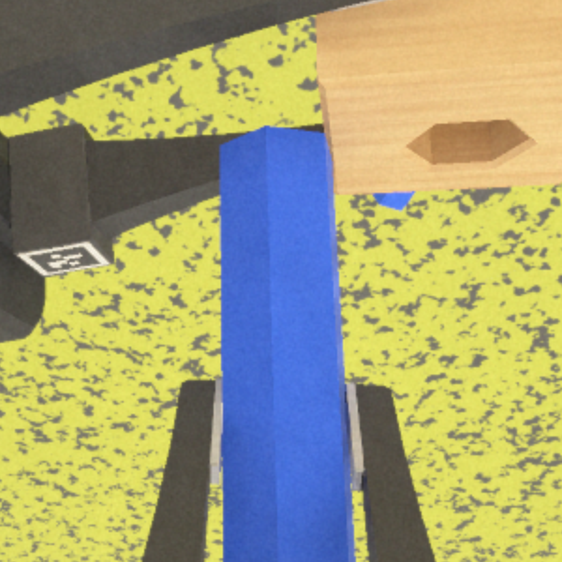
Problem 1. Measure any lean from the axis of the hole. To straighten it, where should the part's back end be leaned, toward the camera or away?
It should be leaned away from the camera.
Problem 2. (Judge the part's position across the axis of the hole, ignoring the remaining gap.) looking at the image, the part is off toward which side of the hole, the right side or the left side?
the left side
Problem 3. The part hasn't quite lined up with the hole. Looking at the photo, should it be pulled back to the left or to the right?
It should be pulled back to the right.
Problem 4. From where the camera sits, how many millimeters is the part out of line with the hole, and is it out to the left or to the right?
30.8 mm, to the left
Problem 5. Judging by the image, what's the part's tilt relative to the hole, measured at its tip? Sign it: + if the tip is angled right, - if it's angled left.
-1.5°
